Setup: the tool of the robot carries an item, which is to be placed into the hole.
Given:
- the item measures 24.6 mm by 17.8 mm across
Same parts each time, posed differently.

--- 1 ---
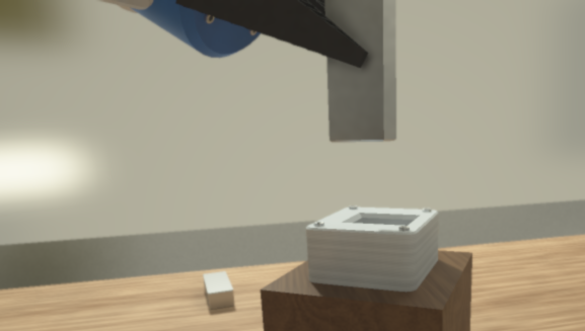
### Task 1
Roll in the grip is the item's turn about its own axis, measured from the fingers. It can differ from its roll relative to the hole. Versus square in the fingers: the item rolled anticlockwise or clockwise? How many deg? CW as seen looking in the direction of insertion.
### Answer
0°
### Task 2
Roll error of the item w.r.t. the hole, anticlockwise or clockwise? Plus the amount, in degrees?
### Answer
0°
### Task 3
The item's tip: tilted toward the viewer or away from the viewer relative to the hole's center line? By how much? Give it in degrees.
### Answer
toward, 2°
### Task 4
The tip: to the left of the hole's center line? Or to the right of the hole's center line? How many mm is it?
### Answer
left, 7 mm
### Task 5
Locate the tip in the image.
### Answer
(363, 141)
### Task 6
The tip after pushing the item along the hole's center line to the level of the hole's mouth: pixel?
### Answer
(365, 218)

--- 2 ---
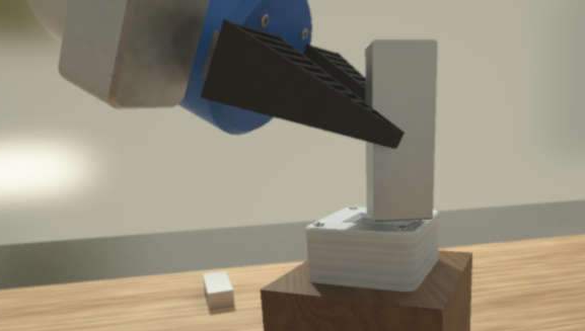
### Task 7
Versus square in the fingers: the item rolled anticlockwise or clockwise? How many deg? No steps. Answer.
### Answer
anticlockwise, 28°
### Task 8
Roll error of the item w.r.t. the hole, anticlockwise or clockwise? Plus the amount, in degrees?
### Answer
anticlockwise, 28°
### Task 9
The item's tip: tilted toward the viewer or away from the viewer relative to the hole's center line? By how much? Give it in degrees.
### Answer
0°
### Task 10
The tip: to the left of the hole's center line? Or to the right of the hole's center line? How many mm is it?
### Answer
right, 7 mm
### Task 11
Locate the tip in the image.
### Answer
(398, 216)
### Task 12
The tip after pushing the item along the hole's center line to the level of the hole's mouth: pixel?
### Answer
(398, 223)

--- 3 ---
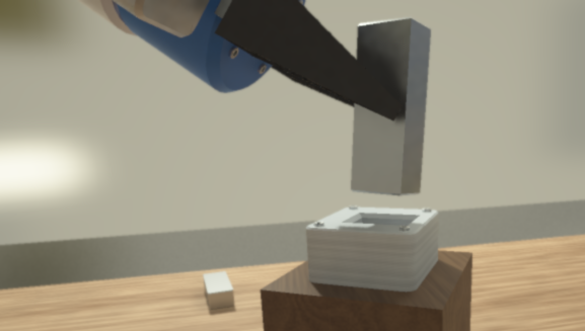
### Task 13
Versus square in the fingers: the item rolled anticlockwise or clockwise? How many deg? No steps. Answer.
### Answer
clockwise, 25°
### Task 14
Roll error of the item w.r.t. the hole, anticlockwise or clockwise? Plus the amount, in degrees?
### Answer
clockwise, 13°
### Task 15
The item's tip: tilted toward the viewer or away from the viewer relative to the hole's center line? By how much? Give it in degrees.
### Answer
toward, 5°
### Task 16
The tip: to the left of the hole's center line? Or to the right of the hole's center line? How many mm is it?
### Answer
right, 2 mm
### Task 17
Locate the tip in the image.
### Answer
(385, 193)
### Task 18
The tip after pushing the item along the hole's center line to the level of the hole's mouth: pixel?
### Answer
(385, 220)

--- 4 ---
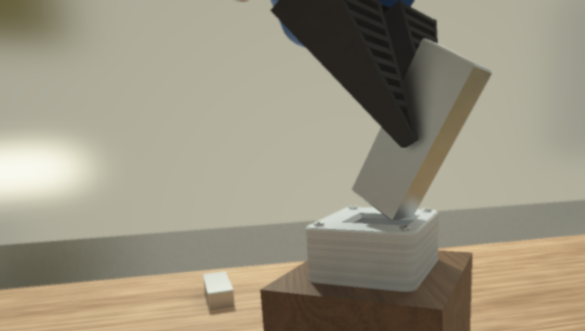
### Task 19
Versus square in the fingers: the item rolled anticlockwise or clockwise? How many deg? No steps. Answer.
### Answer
0°
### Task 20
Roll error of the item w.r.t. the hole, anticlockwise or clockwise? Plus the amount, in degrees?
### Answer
clockwise, 17°
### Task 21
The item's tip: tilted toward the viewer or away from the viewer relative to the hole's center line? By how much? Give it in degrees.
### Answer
away, 12°
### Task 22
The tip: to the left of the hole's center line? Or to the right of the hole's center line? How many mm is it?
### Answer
0 mm
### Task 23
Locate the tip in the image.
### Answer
(381, 204)
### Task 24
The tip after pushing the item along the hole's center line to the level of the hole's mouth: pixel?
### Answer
(382, 218)
